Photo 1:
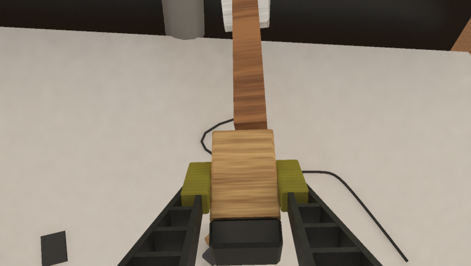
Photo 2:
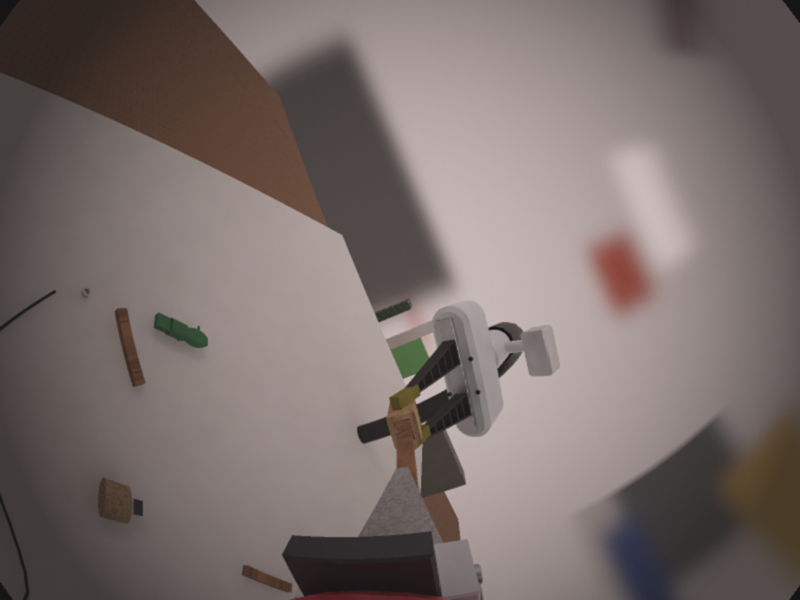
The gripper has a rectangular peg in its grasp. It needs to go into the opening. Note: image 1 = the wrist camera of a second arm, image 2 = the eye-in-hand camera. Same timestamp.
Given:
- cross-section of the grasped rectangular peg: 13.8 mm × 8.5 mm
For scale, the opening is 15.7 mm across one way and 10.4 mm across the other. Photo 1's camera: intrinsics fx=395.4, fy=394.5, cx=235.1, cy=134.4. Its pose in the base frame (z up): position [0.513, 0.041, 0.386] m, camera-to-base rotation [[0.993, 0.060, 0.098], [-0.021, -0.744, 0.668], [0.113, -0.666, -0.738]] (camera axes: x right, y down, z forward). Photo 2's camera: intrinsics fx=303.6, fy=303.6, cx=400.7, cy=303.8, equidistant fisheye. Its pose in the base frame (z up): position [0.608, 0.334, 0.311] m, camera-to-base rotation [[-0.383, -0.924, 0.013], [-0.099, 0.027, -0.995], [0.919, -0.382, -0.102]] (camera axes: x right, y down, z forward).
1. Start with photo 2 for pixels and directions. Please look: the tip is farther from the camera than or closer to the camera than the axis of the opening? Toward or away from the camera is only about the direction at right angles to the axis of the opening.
closer
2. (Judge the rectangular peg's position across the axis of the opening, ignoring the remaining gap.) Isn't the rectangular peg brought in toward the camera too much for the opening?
Yes
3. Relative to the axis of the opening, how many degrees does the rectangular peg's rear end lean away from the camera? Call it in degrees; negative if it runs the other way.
-1
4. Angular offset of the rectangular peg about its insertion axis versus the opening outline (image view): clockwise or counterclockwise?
clockwise
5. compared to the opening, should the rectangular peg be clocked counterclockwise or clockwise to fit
counterclockwise
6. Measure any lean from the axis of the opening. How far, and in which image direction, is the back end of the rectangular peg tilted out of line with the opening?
2° to the right
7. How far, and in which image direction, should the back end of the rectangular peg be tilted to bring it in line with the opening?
2° to the left
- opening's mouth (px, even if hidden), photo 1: (243, 144)
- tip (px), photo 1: (251, 128)
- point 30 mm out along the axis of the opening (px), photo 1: (241, 91)
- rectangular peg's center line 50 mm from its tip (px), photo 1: (247, 47)
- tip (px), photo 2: (405, 430)
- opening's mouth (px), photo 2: (404, 431)
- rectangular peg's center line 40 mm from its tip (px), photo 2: (406, 459)
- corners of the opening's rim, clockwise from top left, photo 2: (394, 422), (409, 419), (415, 439), (399, 443)
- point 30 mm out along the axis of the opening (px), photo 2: (403, 451)
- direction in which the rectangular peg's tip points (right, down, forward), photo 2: [-0.01, 0.01, 1.00]
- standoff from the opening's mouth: 0.0073 m
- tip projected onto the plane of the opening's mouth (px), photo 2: (405, 426)
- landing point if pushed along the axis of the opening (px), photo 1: (251, 141)
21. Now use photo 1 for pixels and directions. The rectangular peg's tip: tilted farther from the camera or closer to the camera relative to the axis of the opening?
farther
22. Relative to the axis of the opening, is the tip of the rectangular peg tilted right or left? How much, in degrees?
0°
